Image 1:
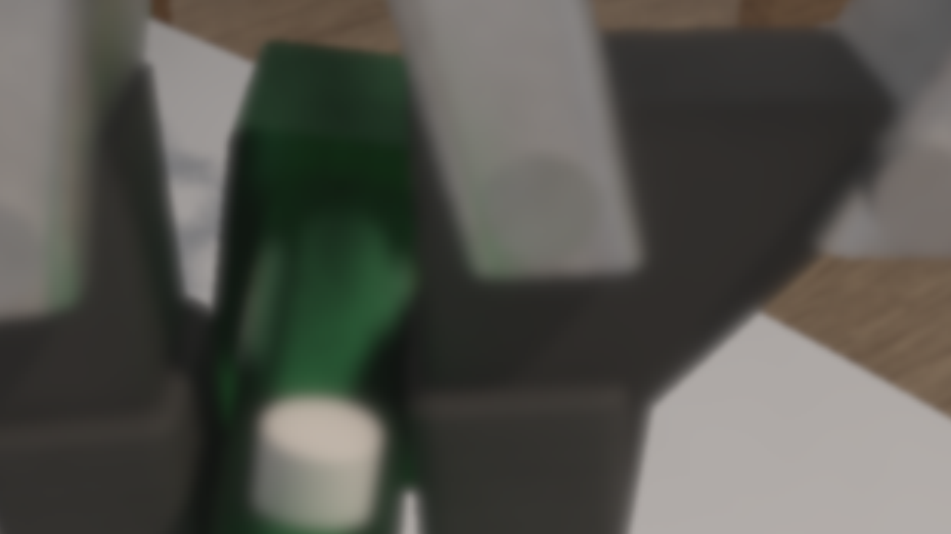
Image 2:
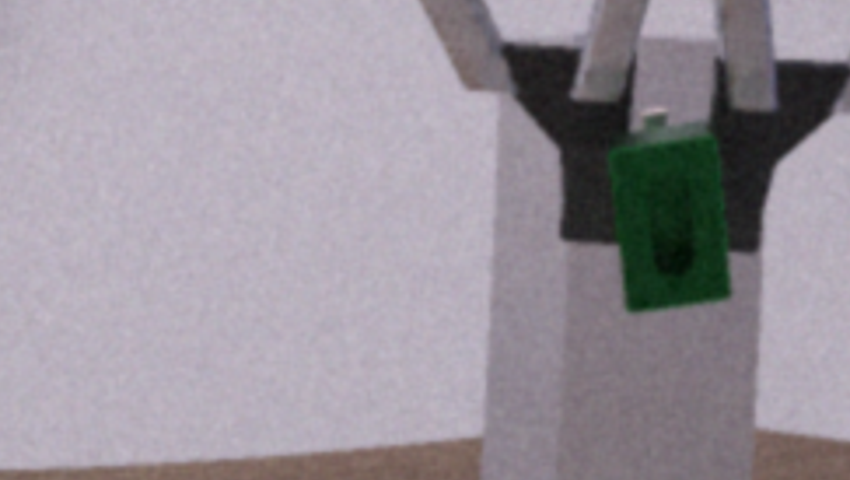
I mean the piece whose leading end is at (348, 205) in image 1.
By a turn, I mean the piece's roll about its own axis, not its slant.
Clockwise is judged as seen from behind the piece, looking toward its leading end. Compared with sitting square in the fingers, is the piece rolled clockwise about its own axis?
yes
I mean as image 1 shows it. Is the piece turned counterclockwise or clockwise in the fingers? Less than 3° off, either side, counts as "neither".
clockwise
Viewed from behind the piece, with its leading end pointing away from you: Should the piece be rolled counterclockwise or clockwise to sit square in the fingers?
counterclockwise
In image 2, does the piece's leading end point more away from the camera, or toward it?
toward
